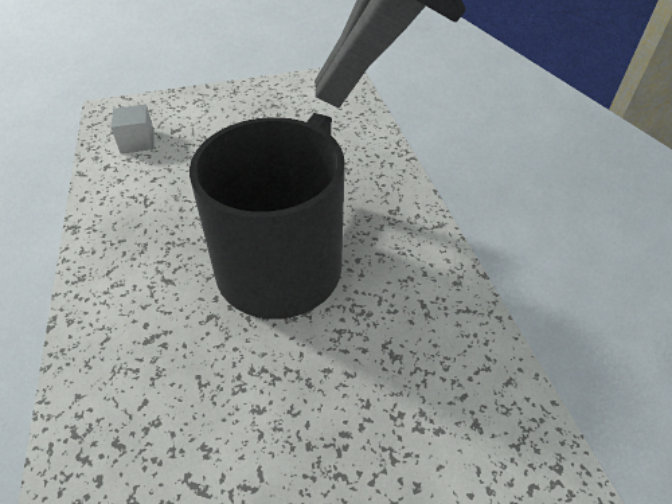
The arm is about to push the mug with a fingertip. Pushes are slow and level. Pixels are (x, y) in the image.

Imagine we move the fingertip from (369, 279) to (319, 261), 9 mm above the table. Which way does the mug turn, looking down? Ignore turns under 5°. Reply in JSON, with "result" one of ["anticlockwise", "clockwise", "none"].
{"result": "none"}

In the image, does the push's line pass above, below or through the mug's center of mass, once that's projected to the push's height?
Through it

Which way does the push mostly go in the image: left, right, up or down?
left
